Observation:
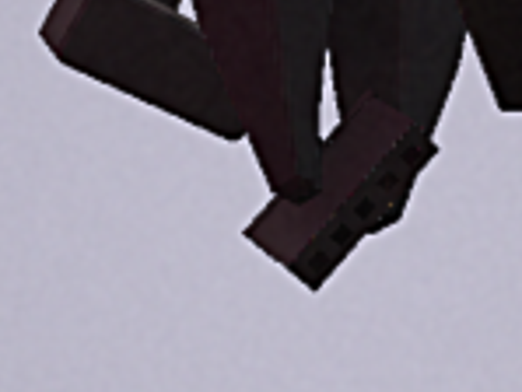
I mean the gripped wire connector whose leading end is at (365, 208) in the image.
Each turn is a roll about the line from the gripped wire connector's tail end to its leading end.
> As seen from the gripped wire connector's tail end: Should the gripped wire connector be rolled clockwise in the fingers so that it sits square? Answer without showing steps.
Yes
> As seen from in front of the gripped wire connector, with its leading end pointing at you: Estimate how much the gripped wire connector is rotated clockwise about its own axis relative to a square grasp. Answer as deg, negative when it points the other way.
16.2
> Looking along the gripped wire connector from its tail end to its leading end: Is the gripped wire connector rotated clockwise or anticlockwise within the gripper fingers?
Anticlockwise
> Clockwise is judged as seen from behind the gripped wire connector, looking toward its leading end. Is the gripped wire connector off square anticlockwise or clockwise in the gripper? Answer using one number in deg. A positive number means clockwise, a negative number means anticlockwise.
-16.2
